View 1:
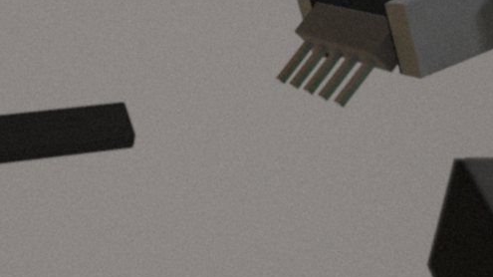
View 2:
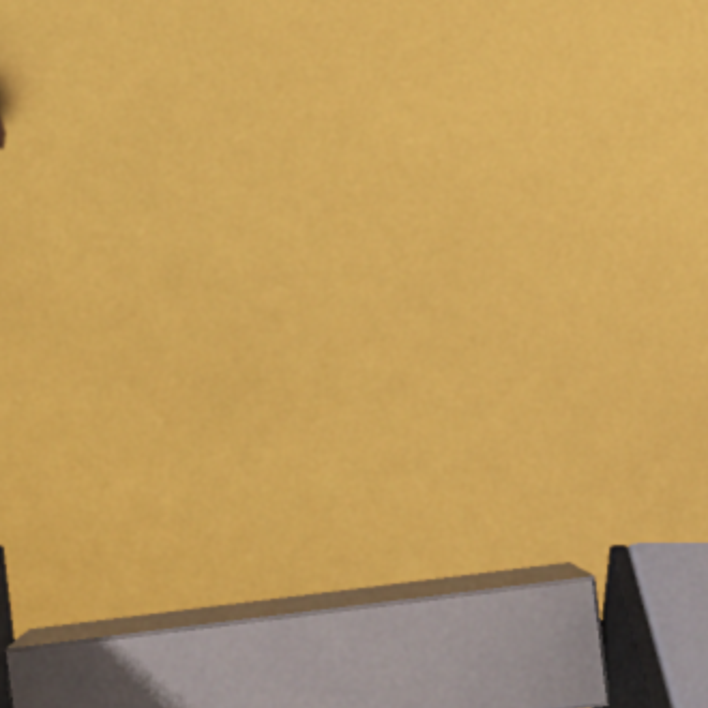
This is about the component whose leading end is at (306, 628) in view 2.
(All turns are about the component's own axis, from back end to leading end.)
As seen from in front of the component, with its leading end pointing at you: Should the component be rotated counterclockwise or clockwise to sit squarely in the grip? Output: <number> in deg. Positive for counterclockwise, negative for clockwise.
7
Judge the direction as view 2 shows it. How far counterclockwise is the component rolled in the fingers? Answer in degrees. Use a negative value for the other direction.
7
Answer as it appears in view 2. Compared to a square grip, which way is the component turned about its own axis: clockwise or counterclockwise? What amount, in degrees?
7° counterclockwise
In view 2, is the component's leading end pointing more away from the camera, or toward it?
Away
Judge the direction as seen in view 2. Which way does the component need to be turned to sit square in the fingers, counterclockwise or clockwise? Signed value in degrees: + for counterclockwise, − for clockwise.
-7
